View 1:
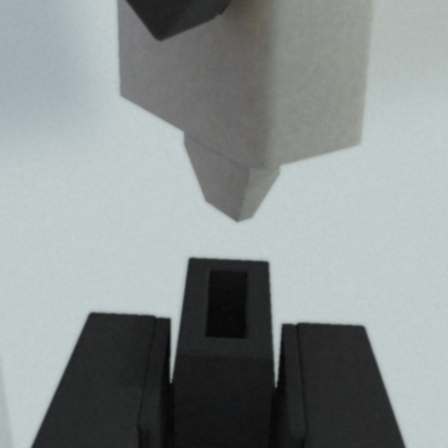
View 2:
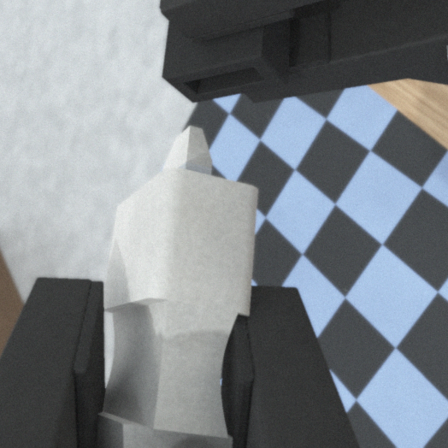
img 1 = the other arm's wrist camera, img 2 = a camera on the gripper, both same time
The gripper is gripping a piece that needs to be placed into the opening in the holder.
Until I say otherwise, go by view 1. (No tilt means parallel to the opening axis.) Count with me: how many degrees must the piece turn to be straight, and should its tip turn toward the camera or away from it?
2 degrees, away from the camera.
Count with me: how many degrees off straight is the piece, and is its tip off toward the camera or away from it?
2 degrees, toward the camera.
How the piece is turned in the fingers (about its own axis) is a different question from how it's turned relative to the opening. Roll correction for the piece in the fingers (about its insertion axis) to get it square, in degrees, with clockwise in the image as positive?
-20°
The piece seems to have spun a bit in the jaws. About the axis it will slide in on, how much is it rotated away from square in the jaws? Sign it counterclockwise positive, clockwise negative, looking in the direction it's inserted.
-20°
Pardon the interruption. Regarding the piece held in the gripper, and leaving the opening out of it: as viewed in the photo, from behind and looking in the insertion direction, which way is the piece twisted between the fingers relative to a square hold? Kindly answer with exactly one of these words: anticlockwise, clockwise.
clockwise
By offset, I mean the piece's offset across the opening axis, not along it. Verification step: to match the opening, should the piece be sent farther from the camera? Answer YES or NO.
NO
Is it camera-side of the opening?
No.
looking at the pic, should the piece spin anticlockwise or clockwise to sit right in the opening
clockwise
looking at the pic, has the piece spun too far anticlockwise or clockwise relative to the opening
anticlockwise
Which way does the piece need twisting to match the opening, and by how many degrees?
Clockwise, 36°
